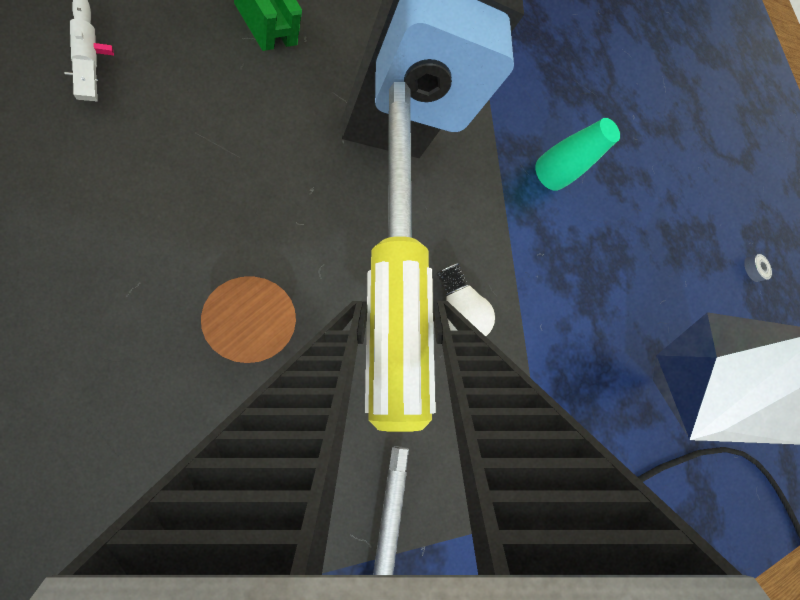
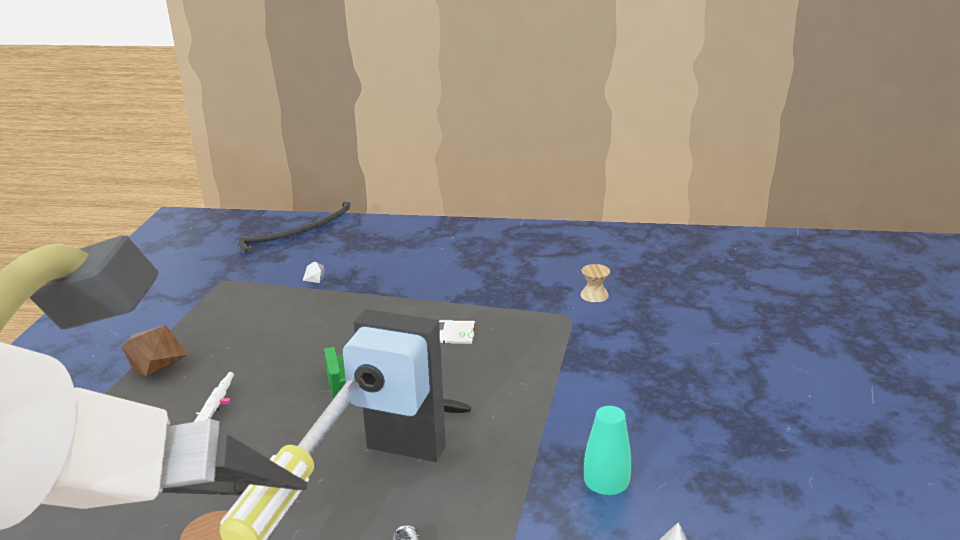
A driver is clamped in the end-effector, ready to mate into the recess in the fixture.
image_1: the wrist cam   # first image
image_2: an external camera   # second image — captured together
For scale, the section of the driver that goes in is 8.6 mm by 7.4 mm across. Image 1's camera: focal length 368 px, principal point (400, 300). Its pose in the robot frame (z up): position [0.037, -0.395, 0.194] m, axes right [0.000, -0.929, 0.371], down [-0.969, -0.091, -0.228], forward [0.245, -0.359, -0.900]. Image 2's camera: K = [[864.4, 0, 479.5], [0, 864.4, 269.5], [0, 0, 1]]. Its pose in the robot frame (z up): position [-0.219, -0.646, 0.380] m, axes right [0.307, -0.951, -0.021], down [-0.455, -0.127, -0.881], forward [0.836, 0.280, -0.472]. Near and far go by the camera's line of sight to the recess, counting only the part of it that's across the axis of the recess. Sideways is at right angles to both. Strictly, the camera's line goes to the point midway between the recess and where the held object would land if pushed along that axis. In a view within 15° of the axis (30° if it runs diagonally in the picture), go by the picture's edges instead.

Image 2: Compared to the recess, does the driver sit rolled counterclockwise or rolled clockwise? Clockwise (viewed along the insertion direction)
Counterclockwise
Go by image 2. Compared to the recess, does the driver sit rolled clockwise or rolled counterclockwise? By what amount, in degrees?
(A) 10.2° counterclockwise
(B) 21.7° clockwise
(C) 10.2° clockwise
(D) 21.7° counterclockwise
D
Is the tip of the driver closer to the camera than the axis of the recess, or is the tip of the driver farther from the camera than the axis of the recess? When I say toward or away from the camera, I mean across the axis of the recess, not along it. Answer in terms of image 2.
Farther
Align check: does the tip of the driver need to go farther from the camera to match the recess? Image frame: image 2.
No
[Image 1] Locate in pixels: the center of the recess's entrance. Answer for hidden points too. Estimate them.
(427, 84)
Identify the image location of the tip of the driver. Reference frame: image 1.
(399, 88)
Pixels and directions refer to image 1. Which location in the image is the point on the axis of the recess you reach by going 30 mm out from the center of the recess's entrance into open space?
(429, 150)
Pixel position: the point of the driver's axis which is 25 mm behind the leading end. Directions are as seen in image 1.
(399, 142)
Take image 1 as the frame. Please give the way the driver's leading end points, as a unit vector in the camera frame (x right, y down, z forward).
[0.00, -0.97, 0.24]
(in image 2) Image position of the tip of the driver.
(353, 384)
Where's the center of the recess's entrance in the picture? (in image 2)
(368, 379)
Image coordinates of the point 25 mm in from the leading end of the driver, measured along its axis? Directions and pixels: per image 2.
(334, 409)
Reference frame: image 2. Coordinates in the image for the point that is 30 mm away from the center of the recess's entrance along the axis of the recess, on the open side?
(345, 410)
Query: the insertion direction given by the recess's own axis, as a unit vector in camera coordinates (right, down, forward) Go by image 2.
[0.31, -0.45, 0.84]
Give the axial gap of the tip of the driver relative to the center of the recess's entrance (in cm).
0.02
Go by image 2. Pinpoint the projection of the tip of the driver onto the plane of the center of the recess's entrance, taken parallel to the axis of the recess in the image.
(353, 384)
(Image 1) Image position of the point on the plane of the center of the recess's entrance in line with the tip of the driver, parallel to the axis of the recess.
(399, 88)
